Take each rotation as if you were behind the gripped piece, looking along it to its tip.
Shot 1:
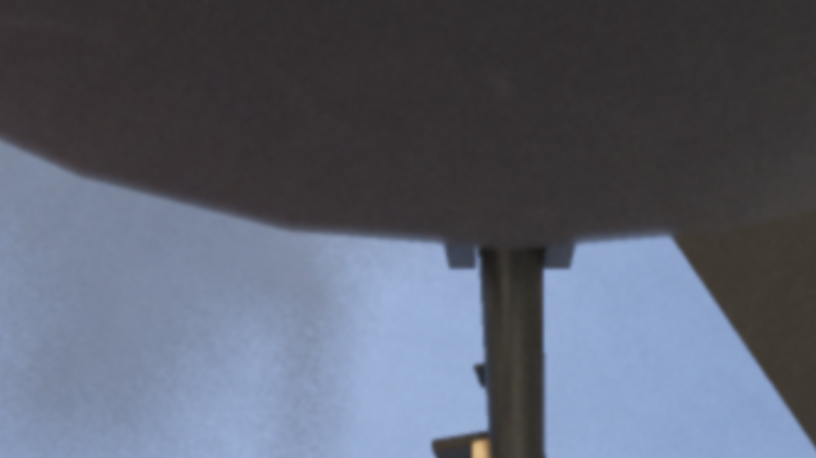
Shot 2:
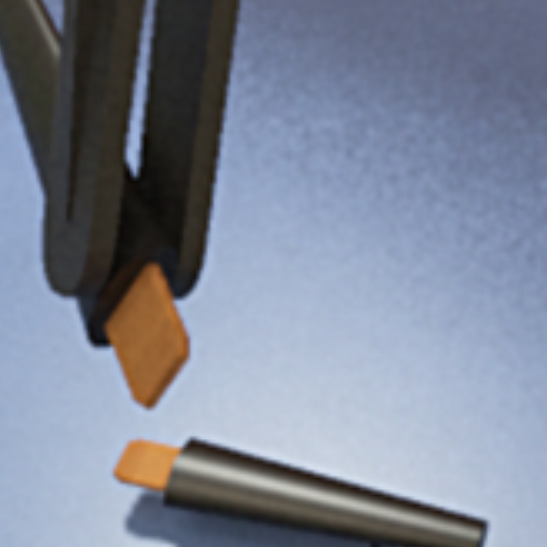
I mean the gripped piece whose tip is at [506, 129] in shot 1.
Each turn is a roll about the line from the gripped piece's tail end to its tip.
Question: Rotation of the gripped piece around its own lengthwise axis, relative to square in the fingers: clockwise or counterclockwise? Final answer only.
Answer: Counterclockwise
